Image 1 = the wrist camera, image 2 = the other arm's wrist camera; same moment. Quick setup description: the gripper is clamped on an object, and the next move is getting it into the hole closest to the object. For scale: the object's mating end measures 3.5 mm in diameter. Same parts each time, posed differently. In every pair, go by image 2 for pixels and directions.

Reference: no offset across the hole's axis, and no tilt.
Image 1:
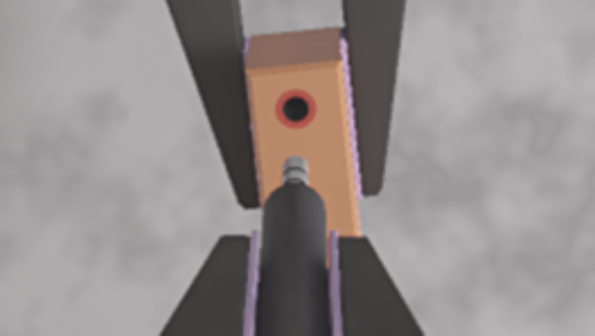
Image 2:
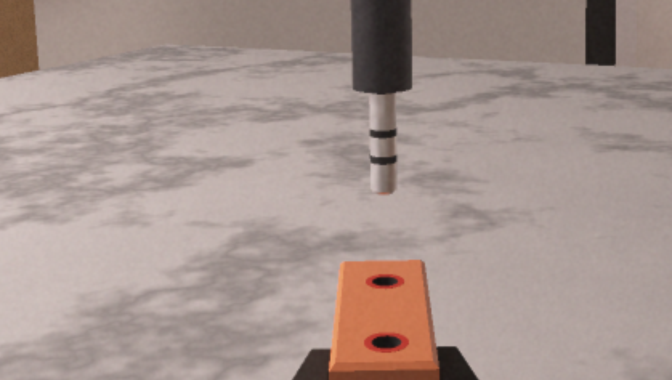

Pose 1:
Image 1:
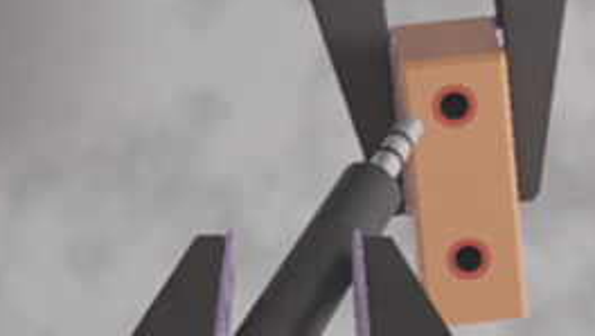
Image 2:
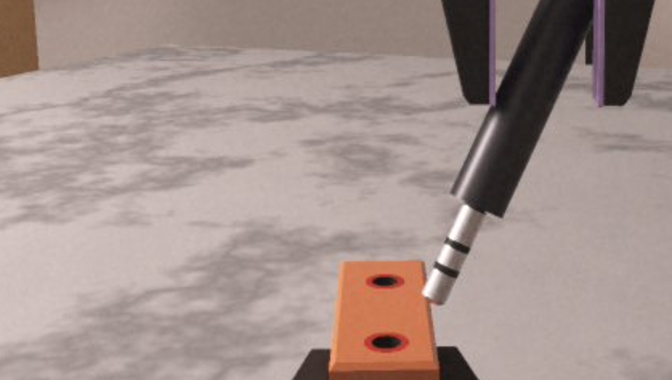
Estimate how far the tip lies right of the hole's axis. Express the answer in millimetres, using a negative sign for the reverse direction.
6.1
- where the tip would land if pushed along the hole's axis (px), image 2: (432, 343)

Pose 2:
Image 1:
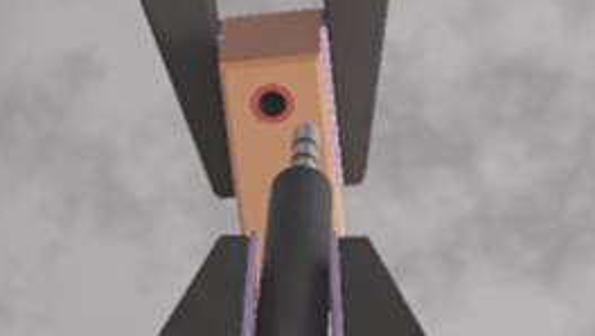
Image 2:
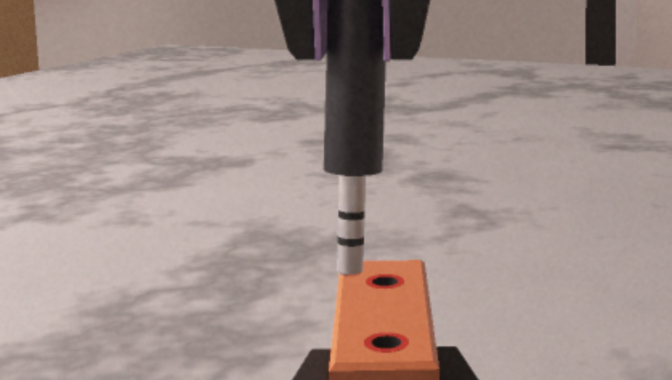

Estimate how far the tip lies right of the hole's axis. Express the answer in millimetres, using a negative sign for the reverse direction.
-4.7
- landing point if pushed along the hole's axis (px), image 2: (351, 343)
